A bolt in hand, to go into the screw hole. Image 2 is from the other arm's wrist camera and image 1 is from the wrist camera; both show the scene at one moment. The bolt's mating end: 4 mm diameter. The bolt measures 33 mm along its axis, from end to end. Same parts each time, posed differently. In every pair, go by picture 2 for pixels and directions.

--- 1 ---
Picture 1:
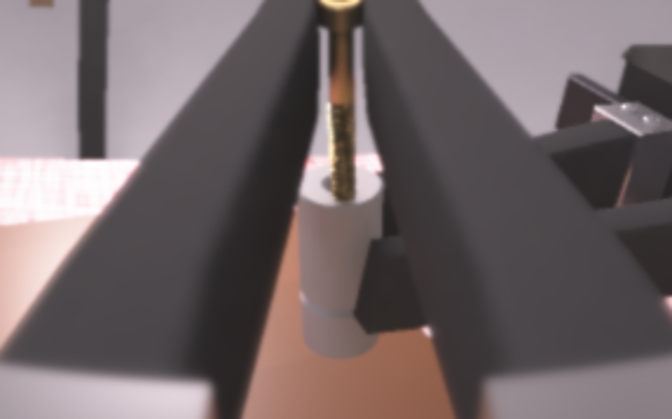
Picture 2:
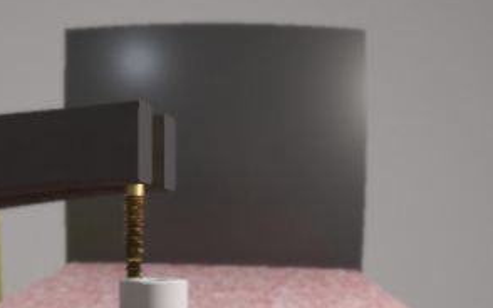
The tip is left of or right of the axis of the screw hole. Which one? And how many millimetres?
left, 4 mm
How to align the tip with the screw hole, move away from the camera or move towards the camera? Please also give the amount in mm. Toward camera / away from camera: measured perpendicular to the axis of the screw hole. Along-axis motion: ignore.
towards, 1 mm
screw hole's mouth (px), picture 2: x=152, y=279

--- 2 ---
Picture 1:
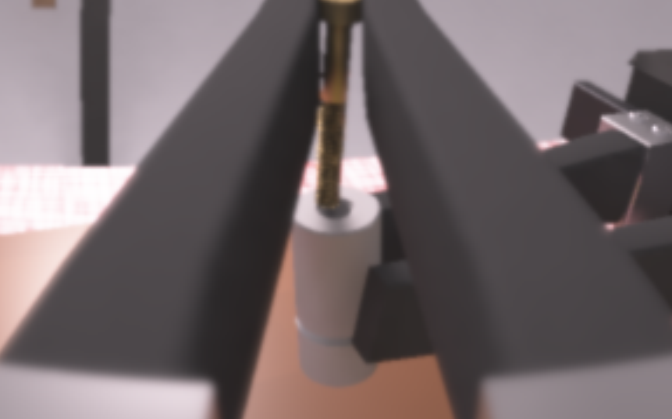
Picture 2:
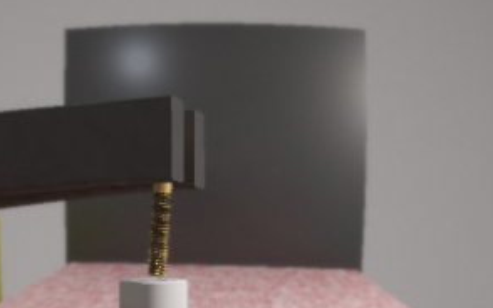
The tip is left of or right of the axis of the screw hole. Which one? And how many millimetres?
right, 1 mm
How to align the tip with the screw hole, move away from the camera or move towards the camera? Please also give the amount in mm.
towards, 1 mm
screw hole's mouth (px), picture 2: x=152, y=279

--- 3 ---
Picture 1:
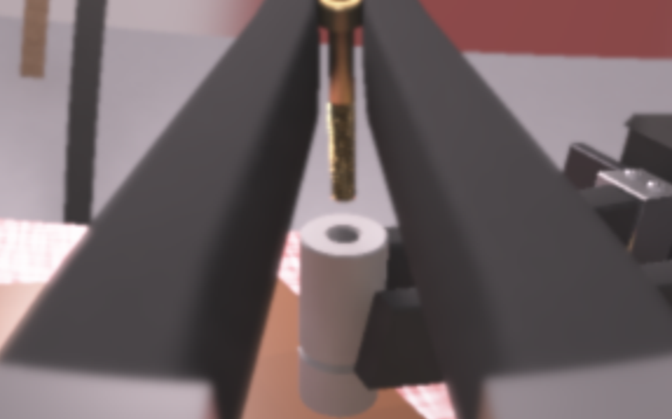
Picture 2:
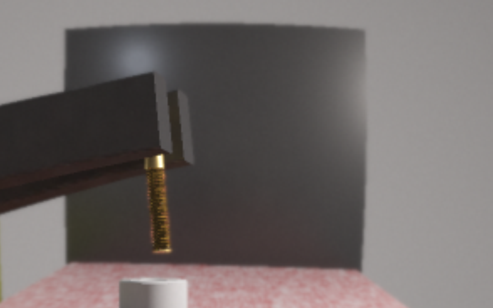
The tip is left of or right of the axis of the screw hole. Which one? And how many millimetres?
right, 2 mm
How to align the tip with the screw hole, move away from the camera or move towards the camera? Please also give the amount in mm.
away, 1 mm
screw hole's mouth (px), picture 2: x=152, y=279

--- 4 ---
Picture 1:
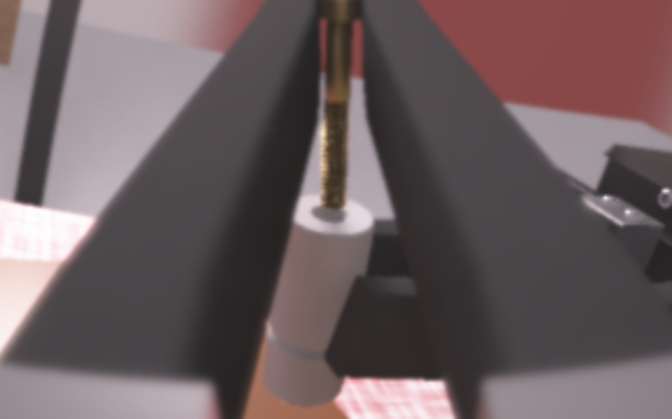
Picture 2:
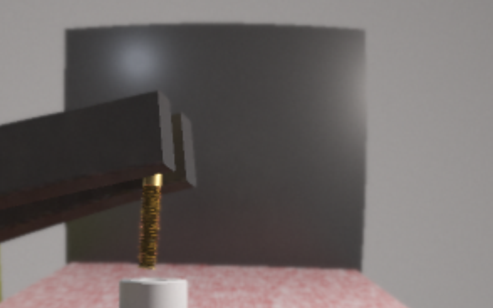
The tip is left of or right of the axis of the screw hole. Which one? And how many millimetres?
left, 1 mm
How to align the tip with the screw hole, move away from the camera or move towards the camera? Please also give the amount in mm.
0 mm
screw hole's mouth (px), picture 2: x=152, y=279
